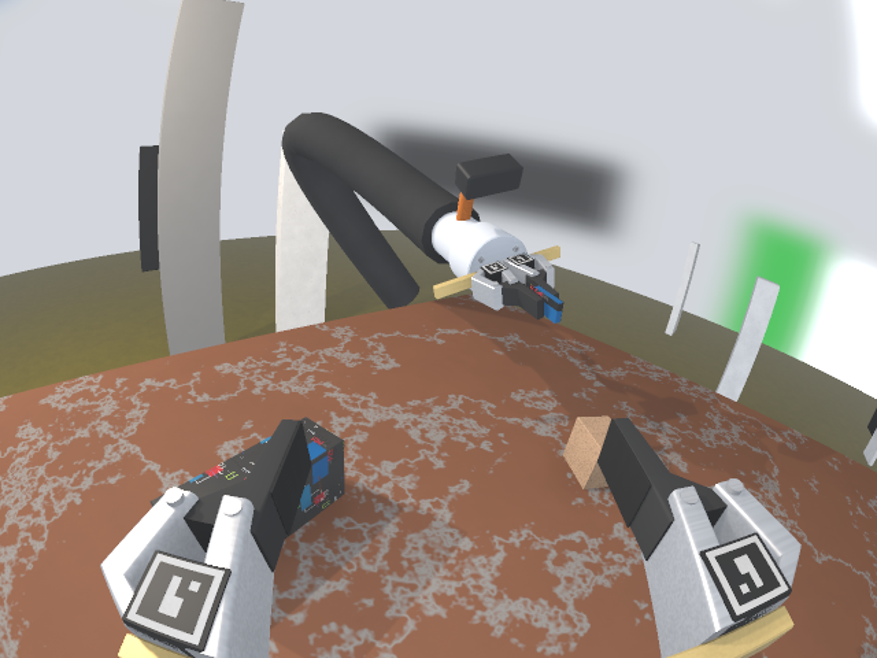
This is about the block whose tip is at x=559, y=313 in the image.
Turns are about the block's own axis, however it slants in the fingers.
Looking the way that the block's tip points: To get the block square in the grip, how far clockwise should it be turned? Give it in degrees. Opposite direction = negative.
+10
